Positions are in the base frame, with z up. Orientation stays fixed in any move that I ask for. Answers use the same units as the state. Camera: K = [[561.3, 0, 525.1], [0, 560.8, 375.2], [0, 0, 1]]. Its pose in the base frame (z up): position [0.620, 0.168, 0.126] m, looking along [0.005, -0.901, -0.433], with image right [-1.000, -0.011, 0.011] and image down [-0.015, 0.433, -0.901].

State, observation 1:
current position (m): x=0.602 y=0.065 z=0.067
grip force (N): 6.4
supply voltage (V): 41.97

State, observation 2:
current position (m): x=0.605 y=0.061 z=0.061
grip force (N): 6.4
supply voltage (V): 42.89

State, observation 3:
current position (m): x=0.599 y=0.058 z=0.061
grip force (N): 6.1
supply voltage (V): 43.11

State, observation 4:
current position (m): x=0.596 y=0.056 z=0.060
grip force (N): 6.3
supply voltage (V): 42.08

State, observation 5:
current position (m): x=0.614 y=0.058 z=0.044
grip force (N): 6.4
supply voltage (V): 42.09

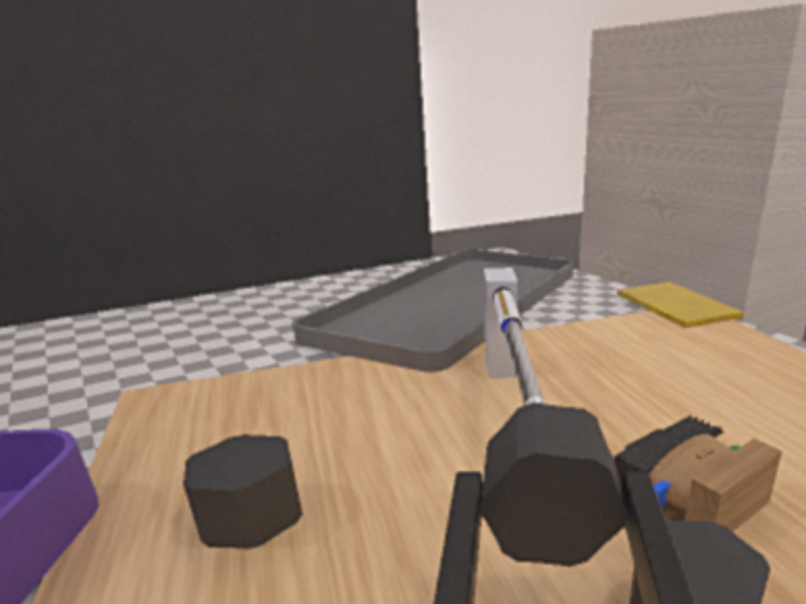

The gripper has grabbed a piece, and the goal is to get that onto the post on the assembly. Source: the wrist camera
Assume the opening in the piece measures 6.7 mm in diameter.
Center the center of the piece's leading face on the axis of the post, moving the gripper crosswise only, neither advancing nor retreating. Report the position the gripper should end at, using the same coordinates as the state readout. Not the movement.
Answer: x=0.614 y=0.058 z=0.044
